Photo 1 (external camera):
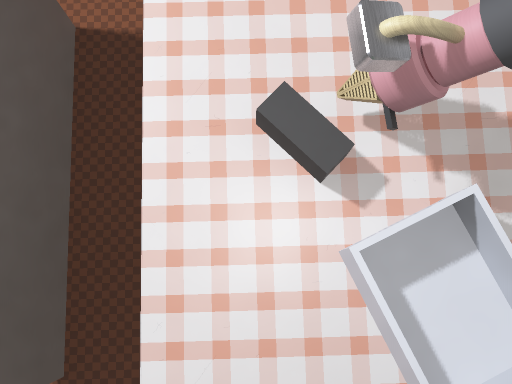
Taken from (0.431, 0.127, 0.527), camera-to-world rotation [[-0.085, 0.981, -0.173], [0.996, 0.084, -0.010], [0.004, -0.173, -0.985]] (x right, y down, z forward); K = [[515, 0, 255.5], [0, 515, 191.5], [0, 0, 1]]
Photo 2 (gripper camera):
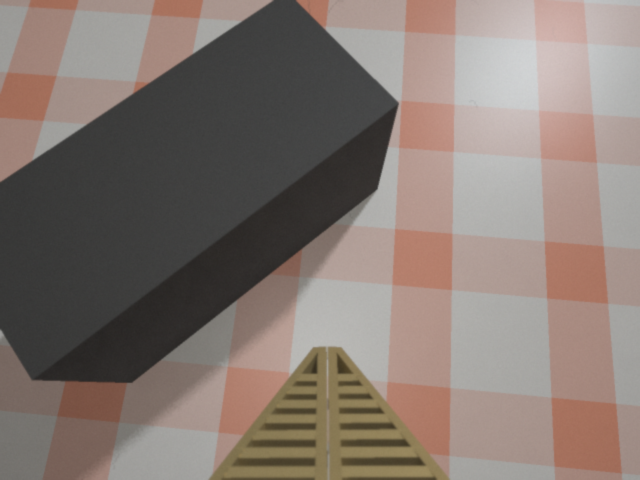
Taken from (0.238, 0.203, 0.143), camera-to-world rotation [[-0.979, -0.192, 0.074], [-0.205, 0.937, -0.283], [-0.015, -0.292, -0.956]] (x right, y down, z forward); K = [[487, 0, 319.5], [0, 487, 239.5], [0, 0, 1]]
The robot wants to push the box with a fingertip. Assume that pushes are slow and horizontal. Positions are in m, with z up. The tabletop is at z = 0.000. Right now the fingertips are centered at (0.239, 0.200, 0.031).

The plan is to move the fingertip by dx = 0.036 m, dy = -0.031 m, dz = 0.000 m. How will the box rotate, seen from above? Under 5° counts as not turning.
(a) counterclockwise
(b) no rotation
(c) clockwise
b
